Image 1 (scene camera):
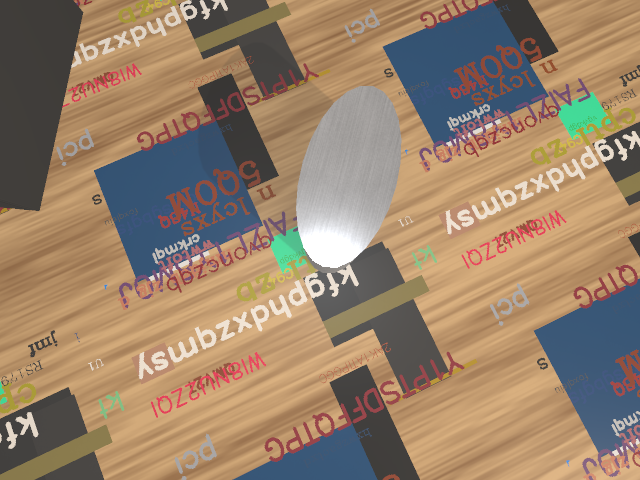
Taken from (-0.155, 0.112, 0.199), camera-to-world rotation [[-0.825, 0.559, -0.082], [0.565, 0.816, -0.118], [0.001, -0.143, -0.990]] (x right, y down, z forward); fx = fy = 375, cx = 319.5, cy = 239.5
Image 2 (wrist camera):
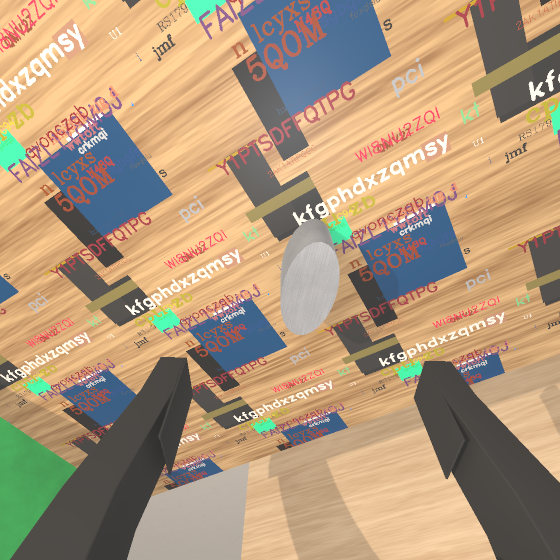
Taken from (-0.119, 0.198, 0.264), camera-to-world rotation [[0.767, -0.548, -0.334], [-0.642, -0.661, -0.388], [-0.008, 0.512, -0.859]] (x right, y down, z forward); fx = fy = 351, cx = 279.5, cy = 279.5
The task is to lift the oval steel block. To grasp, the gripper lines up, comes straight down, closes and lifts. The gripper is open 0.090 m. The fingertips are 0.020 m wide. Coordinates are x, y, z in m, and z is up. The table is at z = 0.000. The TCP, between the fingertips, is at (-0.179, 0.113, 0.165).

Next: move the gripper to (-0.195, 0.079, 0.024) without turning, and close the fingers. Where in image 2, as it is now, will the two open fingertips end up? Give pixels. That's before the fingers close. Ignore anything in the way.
(249, 276) and (363, 278)

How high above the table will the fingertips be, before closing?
0.024 m

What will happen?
It's held firmly, and lifts cleanly.
